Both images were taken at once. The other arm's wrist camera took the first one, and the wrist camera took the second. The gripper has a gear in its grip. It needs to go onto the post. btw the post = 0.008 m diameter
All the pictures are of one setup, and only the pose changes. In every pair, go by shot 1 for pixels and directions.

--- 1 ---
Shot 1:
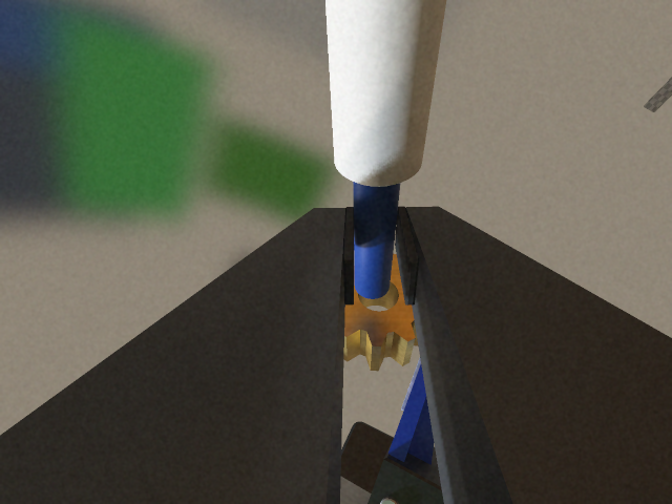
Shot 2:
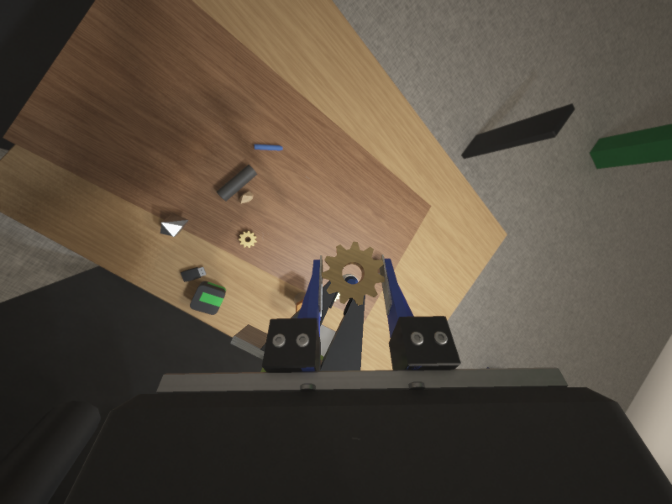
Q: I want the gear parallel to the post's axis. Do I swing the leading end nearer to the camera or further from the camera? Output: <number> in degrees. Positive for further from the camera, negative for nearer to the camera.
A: 0

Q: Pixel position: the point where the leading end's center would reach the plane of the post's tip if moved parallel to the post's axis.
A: [379, 275]

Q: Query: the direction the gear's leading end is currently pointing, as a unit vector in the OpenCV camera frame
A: [-0.04, -0.68, -0.74]

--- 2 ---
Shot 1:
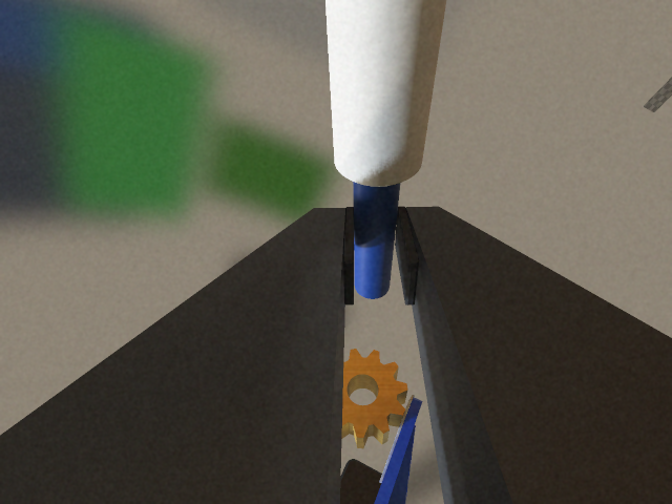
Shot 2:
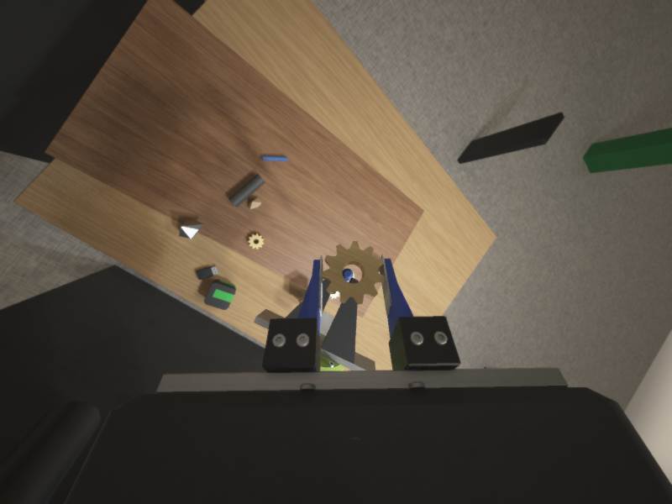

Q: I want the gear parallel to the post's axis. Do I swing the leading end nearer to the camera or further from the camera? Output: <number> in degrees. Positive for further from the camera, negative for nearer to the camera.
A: 1

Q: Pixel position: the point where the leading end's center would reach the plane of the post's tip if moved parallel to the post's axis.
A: [364, 300]

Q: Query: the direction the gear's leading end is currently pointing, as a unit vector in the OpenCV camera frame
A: [-0.06, -0.66, -0.75]
